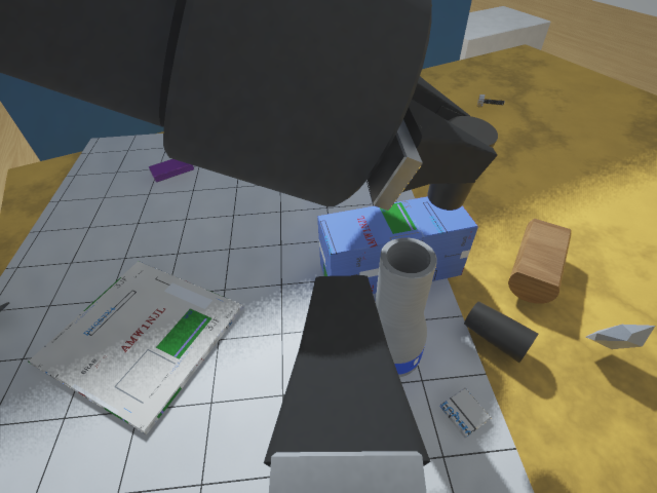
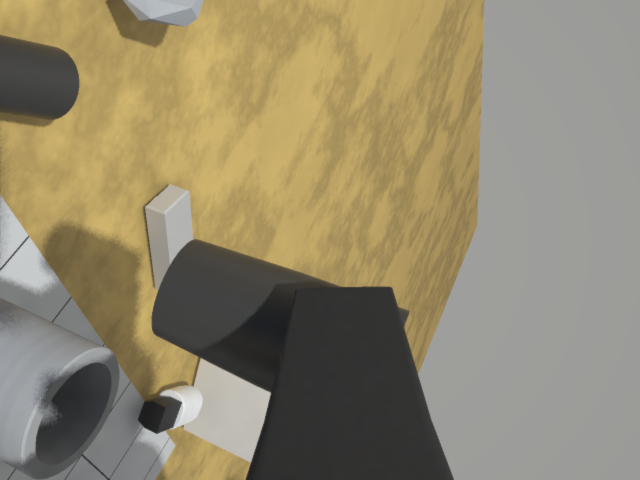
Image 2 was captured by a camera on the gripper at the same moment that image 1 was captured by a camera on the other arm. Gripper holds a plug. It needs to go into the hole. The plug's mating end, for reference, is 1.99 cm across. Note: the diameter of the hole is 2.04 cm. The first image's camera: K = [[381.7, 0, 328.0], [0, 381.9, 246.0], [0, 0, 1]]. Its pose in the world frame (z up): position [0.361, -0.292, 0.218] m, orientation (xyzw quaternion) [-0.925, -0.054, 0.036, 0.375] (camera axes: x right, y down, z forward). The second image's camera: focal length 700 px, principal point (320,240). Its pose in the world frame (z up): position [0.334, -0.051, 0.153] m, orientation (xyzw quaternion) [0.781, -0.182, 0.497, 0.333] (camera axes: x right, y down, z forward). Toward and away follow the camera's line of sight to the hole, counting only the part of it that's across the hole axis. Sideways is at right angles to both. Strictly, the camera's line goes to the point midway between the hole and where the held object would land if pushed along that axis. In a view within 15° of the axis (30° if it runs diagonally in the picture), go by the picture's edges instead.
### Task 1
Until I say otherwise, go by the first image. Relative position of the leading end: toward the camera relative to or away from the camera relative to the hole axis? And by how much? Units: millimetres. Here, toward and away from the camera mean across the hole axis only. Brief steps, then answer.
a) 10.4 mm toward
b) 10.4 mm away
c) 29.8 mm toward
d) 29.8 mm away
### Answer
The first image: leading end at (445,197), hole at (408,256)
The second image: leading end at (178,287), hole at (75,413)
Let g be the gap along the axis, d the offset away from the first image's camera, and s the offset to the right in the first image
s ≈ 10.9 mm
In the first image it looks 31.4 mm out along the axis: 0.69 g + 0.72 d - 0.03 s = 31.4
In the second image it looks 3.9 mm out along the axis: 0.88 g - 0.4 d + 0.25 s = 3.9
Solving: g = 14.9 mm, d = 29.8 mm
Answer: d

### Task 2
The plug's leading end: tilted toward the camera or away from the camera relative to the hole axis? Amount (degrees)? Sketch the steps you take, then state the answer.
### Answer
Leading end at (445,197)
30 mm back along its center line: (465,145)
If it were straight, that would be at (459,141)
The difference has a component of 2.6 px toward the camera
At about 1.22 px/mm, that's 2.6 / 1.22 = 2.1 mm
Its tail end leans asin(2.1 / 30) = 4° that way, so its leading end points away from the camera
Answer: away, 4°
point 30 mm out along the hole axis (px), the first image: (417,207)
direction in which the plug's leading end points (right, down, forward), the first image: [-0.04, 0.62, 0.78]
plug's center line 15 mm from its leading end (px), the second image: (259,320)
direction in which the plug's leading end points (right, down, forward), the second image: [-0.92, -0.35, 0.17]
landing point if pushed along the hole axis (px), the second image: (107,257)
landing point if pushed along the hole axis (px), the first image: (440,220)

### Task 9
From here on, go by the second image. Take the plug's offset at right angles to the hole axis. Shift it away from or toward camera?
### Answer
Away

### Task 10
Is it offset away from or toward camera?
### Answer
Toward
